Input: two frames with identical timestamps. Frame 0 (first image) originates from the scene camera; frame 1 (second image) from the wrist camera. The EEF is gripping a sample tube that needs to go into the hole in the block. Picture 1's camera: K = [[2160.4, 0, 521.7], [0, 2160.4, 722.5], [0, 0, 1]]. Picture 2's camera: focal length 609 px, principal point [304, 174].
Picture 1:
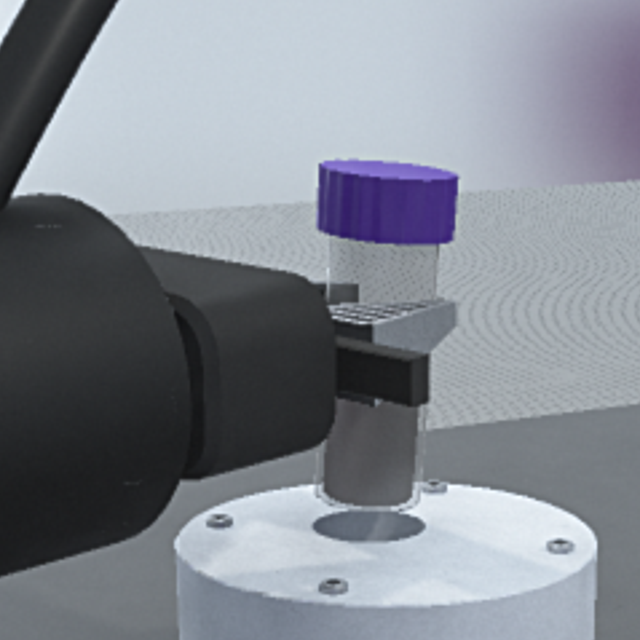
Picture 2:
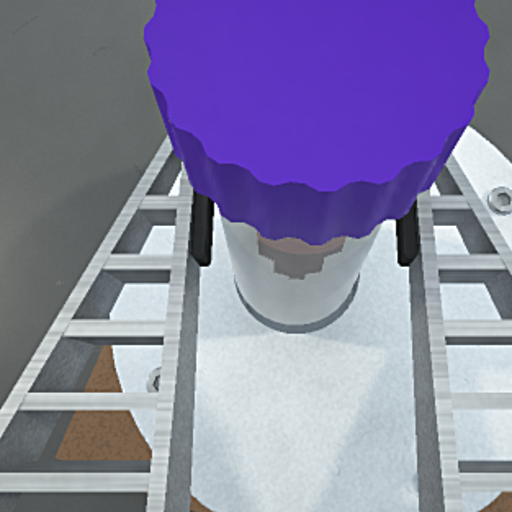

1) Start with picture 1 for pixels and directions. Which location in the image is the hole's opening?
[369, 525]
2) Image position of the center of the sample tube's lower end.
[367, 499]
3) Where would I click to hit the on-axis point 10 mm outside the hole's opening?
[368, 483]
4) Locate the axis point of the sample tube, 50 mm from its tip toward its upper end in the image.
[381, 278]
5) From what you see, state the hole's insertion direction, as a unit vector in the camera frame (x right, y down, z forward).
[-0.02, 0.93, 0.37]
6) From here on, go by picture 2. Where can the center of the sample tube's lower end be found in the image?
[295, 264]
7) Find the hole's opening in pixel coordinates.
[296, 269]
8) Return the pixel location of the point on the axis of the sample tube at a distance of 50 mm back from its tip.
[306, 151]
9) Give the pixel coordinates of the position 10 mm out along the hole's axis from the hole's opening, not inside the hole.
[296, 258]
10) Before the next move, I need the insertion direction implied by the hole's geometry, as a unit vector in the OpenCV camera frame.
[0.00, 0.35, 0.94]
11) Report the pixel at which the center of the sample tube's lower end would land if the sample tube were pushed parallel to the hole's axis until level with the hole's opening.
[295, 270]
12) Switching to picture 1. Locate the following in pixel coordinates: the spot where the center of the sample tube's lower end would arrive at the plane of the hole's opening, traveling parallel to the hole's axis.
[367, 525]
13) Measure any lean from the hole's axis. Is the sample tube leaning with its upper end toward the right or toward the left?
Its upper end is leaning toward the right.
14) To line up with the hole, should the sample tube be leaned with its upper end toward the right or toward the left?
Its upper end should be leaned toward the left.
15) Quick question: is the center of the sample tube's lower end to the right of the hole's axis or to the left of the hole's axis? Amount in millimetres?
Left, 0.4 mm
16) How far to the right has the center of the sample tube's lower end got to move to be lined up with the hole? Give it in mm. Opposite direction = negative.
0.4
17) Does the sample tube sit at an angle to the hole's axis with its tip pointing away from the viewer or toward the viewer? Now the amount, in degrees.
Toward, 1 degree
